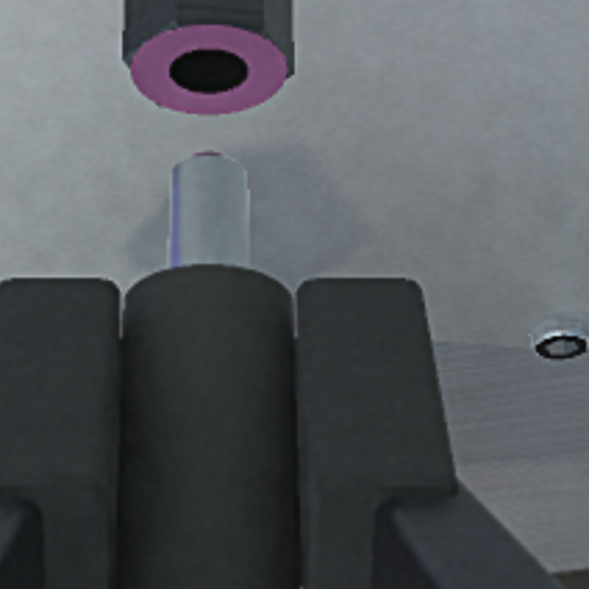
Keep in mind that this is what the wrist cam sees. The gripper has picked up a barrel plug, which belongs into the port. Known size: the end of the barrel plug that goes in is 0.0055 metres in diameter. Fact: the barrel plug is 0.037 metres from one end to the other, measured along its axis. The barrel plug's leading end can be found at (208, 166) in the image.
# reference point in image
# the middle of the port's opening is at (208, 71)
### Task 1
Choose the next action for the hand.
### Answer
It's lined up and straight, so guide it straight in.
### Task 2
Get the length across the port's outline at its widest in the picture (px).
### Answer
80 px
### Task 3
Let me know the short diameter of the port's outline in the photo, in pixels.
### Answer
46 px
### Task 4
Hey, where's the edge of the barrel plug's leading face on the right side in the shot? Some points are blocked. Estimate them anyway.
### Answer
(235, 166)
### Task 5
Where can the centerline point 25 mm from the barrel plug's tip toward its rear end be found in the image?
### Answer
(208, 506)
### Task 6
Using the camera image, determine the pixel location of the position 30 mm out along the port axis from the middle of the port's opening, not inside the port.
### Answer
(208, 457)
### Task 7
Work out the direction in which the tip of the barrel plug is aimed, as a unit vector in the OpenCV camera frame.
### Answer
[0.00, -0.78, 0.62]
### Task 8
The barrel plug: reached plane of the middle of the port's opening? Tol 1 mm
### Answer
No
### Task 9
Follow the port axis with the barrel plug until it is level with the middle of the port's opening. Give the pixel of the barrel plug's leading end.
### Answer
(208, 70)
